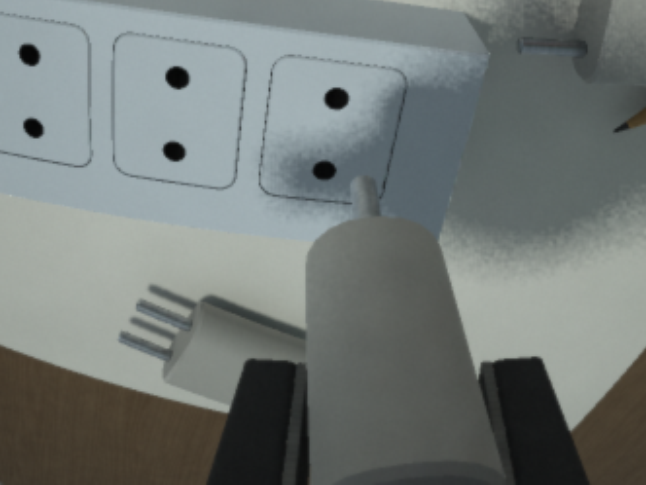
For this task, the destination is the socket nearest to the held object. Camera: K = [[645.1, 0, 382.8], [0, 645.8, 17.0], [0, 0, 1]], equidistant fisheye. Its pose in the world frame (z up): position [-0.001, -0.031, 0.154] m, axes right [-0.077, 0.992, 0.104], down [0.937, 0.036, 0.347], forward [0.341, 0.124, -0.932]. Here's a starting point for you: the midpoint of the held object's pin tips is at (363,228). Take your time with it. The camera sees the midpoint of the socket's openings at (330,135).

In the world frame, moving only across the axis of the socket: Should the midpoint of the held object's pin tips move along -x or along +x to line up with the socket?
+x

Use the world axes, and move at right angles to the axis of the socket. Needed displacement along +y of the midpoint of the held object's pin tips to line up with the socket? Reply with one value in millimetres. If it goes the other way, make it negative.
-4.4

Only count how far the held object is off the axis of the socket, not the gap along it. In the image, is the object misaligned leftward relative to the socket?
No

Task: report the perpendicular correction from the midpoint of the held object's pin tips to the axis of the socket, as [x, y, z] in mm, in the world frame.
[3.4, -4.4, 0.0]

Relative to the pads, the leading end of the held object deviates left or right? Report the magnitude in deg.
5° left

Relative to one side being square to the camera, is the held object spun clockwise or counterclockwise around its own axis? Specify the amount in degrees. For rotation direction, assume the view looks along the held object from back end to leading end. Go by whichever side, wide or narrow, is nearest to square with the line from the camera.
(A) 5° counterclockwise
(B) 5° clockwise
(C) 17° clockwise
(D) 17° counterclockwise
B

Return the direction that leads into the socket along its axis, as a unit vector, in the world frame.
[0.00, 0.00, -1.00]

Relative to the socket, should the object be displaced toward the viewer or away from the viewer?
Away from the viewer

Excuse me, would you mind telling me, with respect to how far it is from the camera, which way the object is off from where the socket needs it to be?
Too near the camera

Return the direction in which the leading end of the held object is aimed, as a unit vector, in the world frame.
[0.00, 0.00, -1.00]

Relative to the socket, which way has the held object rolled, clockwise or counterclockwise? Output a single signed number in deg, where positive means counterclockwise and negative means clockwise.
10

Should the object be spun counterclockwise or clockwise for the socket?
Clockwise
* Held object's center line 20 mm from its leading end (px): (374,311)
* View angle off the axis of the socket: 31°
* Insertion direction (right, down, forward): [-0.10, -0.35, 0.93]
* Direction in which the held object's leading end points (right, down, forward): [-0.10, -0.35, 0.93]
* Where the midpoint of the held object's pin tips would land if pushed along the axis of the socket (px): (350,123)
